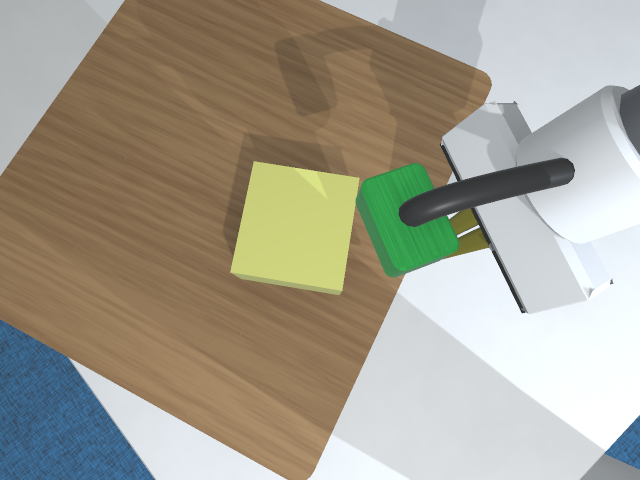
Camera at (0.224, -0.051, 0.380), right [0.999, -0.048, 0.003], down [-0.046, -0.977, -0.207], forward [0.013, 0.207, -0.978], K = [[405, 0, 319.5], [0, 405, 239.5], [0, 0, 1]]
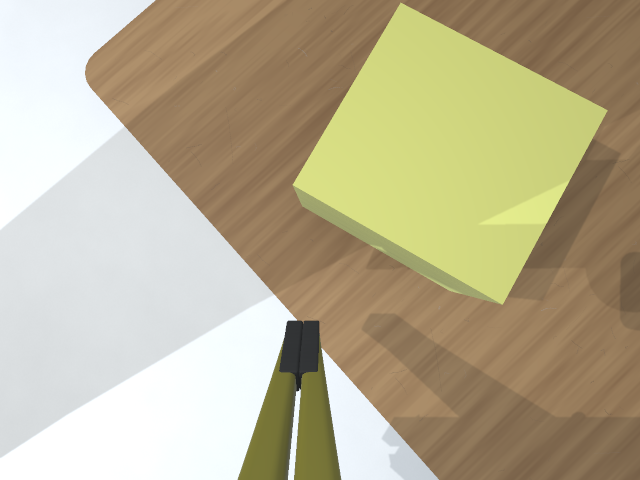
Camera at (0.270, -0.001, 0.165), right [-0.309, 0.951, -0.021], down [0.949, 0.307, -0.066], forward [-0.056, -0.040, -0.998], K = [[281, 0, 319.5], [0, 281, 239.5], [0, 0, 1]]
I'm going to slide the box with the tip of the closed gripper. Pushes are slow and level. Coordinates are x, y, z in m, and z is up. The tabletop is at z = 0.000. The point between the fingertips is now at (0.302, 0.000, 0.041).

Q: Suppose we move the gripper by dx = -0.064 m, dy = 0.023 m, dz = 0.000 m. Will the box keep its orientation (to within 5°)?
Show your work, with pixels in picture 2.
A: The push goes from (303, 329) to (398, 206).
In picture 2, it goes mostly up.
The center of mass is at (428, 166). Projected to the push's height, it's at (442, 154).
The push's line passes through the center of mass.
Pushing up, through the center of mass, slides it with almost no turn.
Answer: Yes.

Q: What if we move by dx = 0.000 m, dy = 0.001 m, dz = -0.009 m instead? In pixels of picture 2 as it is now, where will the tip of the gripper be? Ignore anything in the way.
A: (306, 325)

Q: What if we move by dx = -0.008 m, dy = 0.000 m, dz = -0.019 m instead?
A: (311, 305)

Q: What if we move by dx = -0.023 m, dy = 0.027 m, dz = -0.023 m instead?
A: (371, 292)

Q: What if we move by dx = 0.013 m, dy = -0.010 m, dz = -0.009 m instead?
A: (276, 345)
